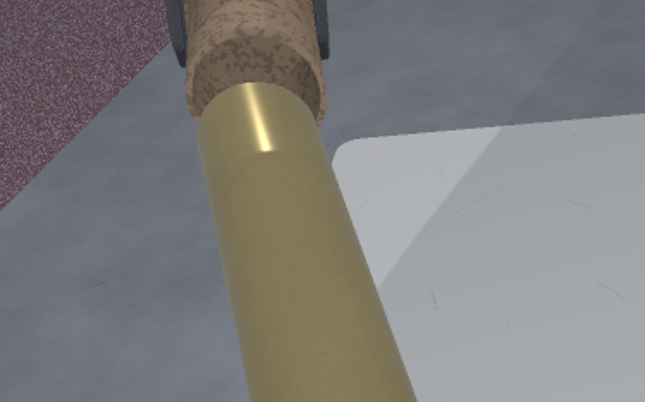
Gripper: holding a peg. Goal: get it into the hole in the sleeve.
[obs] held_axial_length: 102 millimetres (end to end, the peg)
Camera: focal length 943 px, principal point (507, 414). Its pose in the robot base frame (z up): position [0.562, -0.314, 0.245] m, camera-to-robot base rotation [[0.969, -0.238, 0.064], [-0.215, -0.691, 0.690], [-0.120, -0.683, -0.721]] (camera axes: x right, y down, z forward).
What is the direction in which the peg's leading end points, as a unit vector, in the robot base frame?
[-0.10, 0.99, 0.07]
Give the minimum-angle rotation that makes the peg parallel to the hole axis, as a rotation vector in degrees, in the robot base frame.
[-4, 0, -6]
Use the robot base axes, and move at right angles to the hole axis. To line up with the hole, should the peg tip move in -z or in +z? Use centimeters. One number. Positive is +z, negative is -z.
0.24
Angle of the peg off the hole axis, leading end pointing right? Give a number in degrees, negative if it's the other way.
-6
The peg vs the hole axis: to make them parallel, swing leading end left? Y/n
no
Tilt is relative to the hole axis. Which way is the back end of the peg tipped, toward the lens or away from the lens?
Away from the lens
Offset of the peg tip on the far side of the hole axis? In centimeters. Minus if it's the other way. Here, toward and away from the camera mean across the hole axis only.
0.26
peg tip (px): (258, 137)
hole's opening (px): (257, 96)
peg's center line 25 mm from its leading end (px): (278, 207)
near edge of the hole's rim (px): (253, 35)
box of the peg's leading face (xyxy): [196, 82, 317, 188]
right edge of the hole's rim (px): (320, 97)
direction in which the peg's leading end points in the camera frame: [-0.32, -0.71, 0.63]
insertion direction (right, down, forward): [-0.22, -0.69, 0.69]
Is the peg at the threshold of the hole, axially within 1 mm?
no
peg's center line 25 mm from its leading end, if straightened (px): (262, 203)
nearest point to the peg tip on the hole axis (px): (259, 125)
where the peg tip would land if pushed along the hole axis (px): (256, 108)
